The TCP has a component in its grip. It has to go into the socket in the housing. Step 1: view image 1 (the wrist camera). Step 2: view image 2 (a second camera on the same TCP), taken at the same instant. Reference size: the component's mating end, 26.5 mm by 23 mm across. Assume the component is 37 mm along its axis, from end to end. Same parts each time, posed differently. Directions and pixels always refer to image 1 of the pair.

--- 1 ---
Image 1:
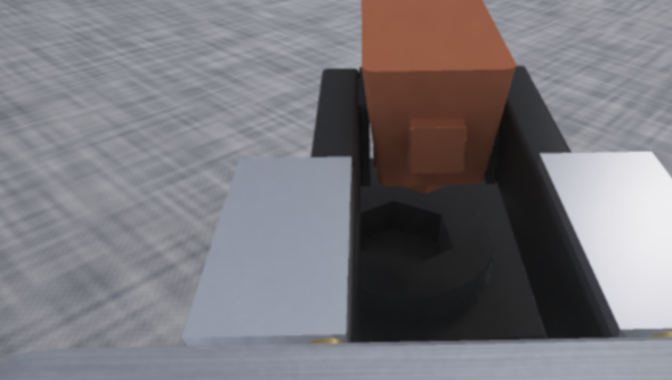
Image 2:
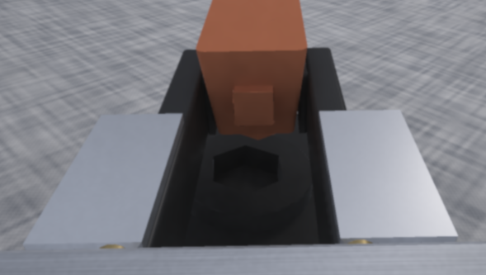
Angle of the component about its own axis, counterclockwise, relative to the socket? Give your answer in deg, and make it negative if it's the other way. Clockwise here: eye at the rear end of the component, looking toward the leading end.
-5

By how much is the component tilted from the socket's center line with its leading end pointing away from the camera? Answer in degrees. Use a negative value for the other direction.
4
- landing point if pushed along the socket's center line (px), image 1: [414, 232]

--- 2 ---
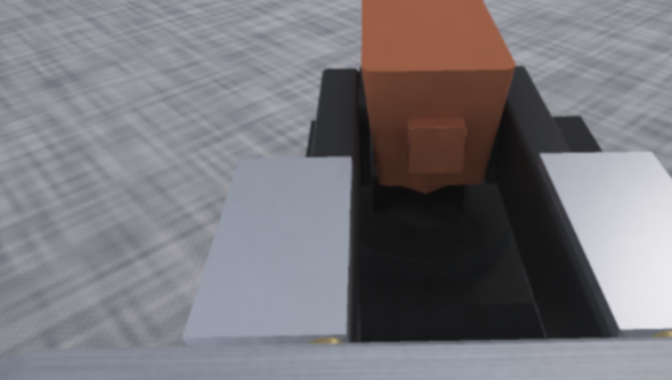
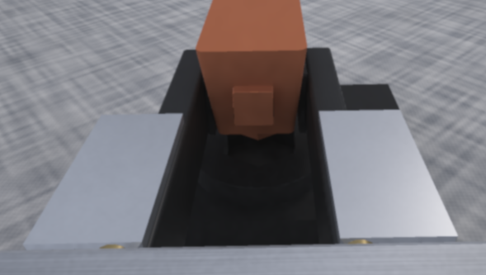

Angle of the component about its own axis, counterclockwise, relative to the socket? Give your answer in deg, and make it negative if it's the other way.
0

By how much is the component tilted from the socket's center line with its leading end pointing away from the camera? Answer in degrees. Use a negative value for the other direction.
0
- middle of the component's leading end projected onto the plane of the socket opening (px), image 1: [421, 193]
